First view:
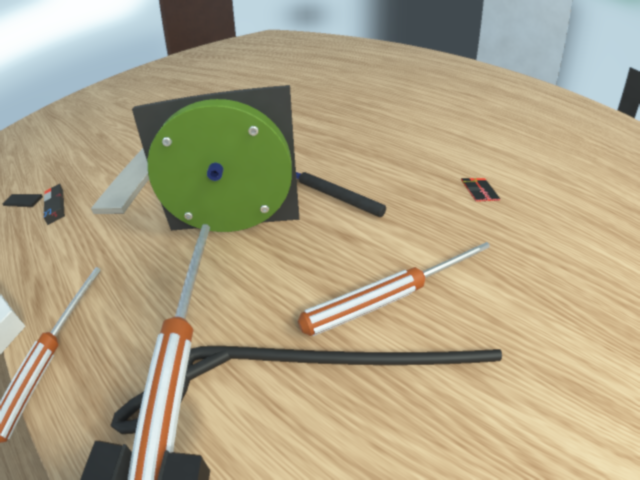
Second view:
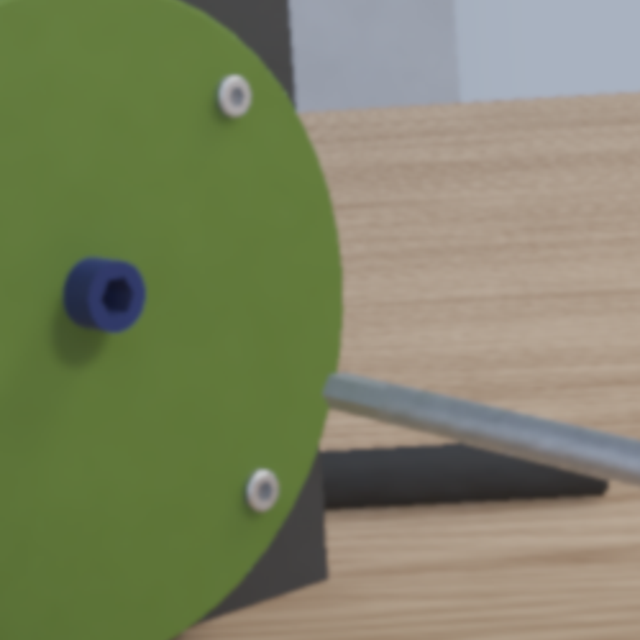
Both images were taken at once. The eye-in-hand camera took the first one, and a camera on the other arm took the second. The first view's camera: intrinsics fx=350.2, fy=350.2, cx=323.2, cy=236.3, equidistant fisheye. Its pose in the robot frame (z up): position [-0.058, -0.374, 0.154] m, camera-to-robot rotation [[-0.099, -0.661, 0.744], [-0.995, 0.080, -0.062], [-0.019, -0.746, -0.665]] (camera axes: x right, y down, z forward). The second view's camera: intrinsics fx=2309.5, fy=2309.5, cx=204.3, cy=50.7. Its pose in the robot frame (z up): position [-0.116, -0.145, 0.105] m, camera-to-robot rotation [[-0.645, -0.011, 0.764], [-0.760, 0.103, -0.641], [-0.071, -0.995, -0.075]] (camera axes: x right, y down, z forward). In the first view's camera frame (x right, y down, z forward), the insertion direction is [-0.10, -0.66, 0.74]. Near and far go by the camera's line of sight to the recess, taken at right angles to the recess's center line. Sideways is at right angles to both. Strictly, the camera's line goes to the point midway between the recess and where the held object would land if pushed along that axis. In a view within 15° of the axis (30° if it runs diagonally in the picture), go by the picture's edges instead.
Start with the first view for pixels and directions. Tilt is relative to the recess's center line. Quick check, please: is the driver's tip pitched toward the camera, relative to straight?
Yes

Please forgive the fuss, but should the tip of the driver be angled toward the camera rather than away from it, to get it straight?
No

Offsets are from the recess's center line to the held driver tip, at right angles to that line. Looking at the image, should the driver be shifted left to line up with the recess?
Yes

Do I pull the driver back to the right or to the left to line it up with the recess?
left

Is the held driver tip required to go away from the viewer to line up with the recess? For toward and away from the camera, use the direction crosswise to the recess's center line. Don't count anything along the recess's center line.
no

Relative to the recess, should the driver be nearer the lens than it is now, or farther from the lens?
Nearer

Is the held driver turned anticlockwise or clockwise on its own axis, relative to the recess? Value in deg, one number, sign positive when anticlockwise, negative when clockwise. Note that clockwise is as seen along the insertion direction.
0

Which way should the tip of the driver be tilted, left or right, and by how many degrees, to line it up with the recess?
Left, 3 degrees

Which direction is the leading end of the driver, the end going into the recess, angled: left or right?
right

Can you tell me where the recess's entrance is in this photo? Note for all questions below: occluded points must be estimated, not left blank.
[214, 174]

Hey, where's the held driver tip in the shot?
[205, 227]

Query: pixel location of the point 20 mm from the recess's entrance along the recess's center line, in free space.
[208, 193]

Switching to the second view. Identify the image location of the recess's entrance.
[117, 296]

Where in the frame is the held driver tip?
[336, 390]

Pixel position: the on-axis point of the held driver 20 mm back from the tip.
[453, 418]

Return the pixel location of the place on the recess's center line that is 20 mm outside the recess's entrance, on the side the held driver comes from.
[218, 311]

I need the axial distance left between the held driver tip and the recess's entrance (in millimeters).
40

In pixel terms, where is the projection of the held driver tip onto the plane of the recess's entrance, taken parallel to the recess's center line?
[121, 352]

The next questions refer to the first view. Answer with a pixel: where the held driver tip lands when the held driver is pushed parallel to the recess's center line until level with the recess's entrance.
[216, 184]

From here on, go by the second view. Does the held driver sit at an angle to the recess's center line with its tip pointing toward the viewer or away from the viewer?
away
